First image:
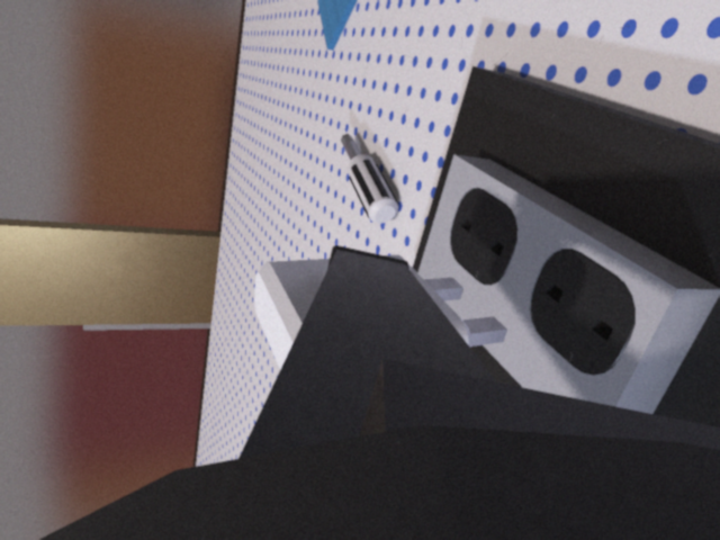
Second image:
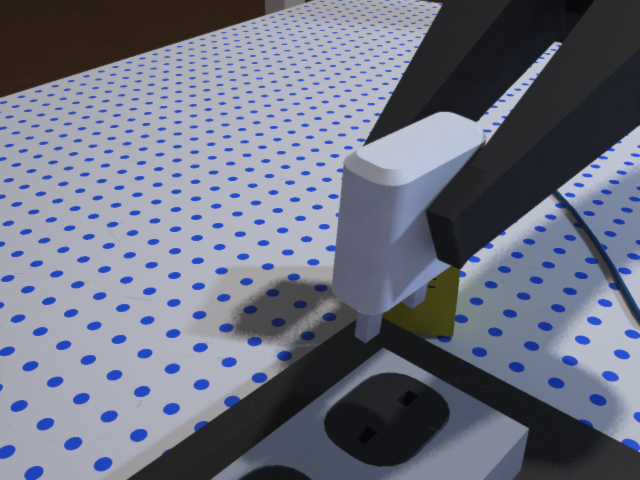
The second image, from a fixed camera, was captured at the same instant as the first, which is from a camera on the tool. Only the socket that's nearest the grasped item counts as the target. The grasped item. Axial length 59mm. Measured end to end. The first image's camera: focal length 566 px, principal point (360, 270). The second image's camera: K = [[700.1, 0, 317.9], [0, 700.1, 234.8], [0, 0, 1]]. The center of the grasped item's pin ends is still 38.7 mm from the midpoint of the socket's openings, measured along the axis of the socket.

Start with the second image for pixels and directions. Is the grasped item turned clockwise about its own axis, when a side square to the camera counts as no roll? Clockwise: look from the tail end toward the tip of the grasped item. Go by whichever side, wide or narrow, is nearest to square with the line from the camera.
yes
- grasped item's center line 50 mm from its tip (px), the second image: (415, 170)
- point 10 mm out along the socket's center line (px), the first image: (552, 309)
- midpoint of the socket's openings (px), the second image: (387, 415)
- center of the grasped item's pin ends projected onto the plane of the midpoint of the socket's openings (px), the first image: (578, 307)
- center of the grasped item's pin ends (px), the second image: (390, 318)
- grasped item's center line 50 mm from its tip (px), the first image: (309, 324)

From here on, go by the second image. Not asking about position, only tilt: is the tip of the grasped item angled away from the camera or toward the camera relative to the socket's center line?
away

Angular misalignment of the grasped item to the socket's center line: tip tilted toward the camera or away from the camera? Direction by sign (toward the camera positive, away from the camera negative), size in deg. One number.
-3
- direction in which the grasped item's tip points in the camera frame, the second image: [-0.07, 0.82, 0.56]
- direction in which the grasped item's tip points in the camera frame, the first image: [0.92, -0.06, 0.39]
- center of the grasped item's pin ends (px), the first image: (478, 307)

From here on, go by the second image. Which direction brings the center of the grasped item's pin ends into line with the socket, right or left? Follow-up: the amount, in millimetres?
right, 1 mm

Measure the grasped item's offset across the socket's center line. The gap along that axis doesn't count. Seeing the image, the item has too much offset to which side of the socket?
The left
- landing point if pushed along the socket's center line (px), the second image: (385, 414)

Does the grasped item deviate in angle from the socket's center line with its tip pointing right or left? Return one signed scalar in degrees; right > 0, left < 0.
-5

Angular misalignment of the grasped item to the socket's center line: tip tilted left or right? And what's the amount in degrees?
left, 5°
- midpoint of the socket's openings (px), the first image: (577, 309)

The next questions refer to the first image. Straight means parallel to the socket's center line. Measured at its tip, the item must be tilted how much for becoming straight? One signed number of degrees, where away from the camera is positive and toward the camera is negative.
+3°

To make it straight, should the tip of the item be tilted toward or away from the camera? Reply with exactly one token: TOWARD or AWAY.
AWAY
